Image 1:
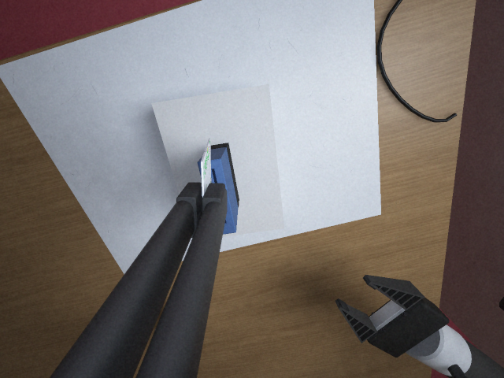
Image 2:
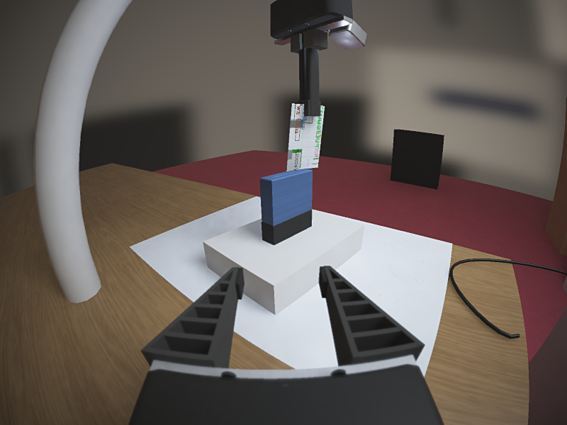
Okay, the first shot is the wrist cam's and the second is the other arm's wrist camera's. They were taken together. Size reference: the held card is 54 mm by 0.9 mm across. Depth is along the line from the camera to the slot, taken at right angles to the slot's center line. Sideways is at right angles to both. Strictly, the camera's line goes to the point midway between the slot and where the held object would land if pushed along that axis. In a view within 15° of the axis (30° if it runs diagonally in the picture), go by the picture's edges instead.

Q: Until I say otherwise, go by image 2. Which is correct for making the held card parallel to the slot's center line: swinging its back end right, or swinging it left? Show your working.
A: Leading end at [302, 169]
50 mm back along its center line: [306, 132]
If it were straight, that would be at [302, 131]
The difference has a component of 3.5 px right
At about 0.78 px/mm, that's 3.5 / 0.78 = 4.5 mm
Its back end leans asin(4.5 / 50) = 5° that way, so its leading end points left
Answer: left
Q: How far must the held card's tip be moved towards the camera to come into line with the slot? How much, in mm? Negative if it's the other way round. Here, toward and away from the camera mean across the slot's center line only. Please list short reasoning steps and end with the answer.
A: Image 2: leading end at [302, 169], slot at [289, 173]
Image 1: leading end at [210, 169], slot at [219, 197]
Let g be the gap along the axis, d the offset away from image 2's camera, and s the offset to the right in image 2
s ≈ 16.8 mm
In image 2 it looks 5.4 mm out along the axis: 0.98 g + 0.22 d - 0.01 s = 5.4
In image 1 it looks -13.9 mm across the axis (right is positive): -0.92 d + 0.39 s = -13.9
Solving: g = 0.7 mm, d = 22.2 mm
Answer: 22.2
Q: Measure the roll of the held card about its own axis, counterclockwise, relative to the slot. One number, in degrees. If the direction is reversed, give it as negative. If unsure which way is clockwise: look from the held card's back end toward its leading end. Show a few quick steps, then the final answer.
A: Across its leading end, its midline runs from [287, 171] to [316, 167]
Matched to the slot, that would run from [289, 172] to [314, 166]
So it's rolled about 11° clockwise
Answer: -11
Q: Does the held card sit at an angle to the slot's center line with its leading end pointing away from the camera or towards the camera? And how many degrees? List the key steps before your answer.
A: If it were straight, the held card would be seen about 78° from end-on
It's seen about 74° from end-on
Its back end leans 78 - 74 = 4° towards the camera, so its leading end points away from the camera
Answer: away, 4°
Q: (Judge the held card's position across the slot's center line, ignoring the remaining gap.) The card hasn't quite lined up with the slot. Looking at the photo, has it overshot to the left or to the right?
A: It has overshot to the right.
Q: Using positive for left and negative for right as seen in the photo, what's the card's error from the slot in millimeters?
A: -16.8 mm
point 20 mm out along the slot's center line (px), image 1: [216, 207]
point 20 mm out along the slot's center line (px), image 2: [289, 157]
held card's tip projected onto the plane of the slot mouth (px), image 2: [302, 169]
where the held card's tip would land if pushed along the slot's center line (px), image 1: [210, 169]
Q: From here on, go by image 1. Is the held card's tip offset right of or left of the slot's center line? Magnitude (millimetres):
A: left, 16.2 mm
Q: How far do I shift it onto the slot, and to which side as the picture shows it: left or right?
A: 16.2 mm to the right
